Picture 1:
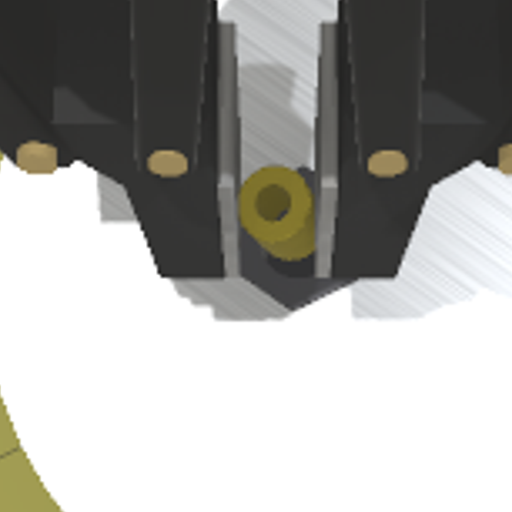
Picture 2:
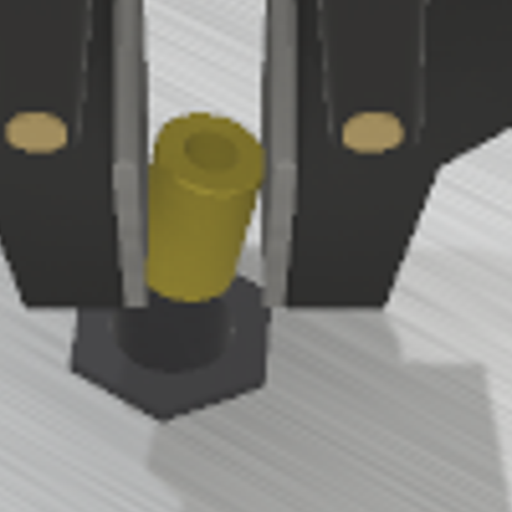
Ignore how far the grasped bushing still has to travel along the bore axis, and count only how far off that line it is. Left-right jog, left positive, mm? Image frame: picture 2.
0.9 mm

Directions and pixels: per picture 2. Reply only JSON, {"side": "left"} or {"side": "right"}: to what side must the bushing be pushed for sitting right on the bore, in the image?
{"side": "left"}

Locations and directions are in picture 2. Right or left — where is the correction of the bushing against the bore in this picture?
Left

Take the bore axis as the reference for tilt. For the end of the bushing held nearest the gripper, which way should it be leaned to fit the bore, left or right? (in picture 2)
left
